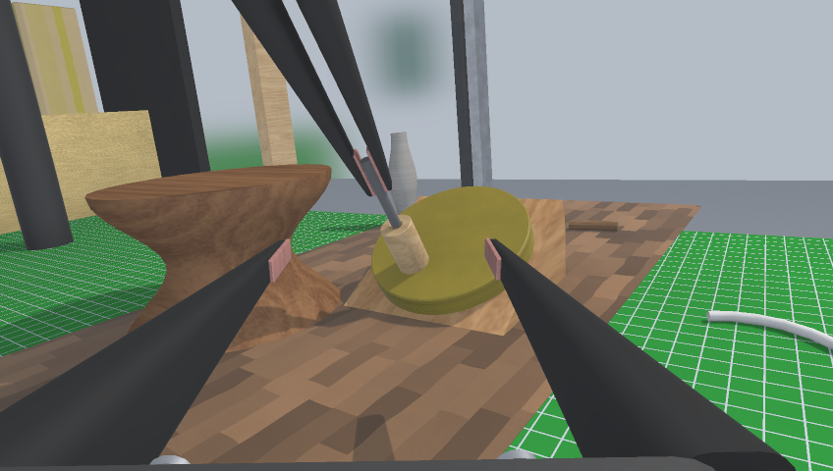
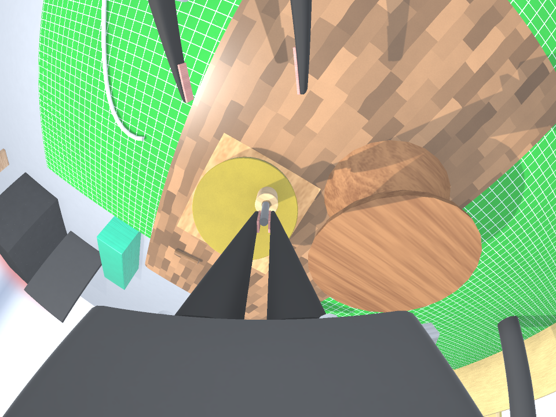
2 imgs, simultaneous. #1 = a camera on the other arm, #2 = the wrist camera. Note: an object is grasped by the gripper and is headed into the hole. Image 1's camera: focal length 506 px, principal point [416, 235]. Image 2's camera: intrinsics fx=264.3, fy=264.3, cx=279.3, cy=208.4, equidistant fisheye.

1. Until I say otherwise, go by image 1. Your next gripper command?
It's lined up and straight, so guide it straight in.
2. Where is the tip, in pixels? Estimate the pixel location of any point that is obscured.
[396, 224]
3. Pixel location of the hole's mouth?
[395, 225]
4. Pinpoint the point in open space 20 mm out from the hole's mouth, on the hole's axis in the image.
[380, 194]
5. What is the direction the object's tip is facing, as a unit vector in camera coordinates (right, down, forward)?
[0.34, 0.73, 0.59]
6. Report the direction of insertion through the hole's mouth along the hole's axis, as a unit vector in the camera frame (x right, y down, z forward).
[0.34, 0.73, 0.59]
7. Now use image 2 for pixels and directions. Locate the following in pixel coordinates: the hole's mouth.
[266, 204]
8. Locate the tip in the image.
[265, 204]
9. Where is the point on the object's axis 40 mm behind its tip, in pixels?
[263, 221]
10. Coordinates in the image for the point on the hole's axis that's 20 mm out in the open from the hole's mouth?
[265, 212]
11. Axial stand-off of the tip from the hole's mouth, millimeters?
0.2 mm
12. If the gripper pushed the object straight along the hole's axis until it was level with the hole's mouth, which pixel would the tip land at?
[265, 204]
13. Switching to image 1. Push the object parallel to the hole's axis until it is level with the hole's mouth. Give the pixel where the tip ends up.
[396, 224]
